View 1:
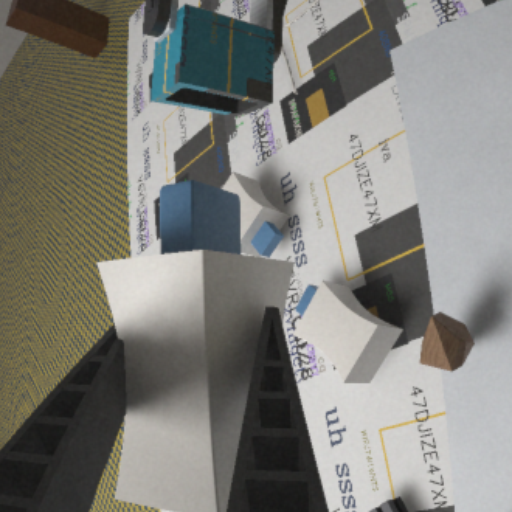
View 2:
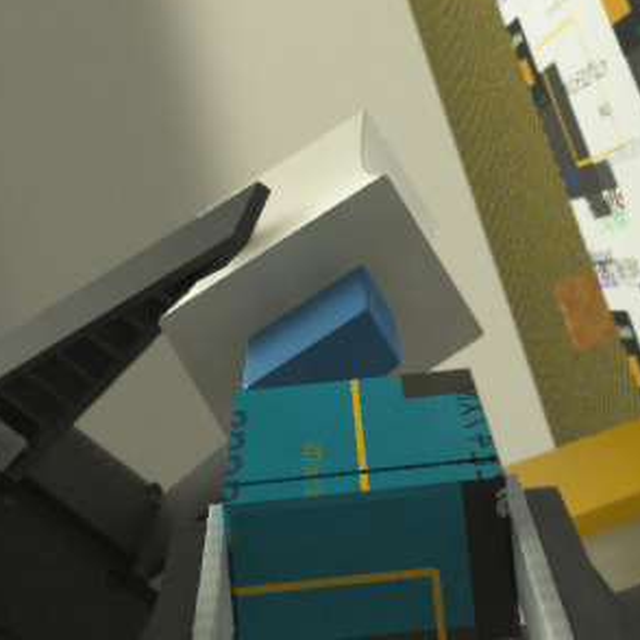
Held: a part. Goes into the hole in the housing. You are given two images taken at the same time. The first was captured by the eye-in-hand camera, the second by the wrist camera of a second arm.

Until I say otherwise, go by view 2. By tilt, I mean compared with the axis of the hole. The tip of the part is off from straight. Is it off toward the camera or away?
toward
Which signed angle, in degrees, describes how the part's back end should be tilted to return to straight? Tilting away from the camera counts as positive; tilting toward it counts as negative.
-2.6°
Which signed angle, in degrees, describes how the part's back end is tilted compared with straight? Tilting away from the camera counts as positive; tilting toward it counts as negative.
+2.6°
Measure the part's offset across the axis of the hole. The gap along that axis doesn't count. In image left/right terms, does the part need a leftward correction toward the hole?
No
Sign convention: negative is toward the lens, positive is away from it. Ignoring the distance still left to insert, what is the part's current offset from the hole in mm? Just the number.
5
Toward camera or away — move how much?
5 mm toward the camera.
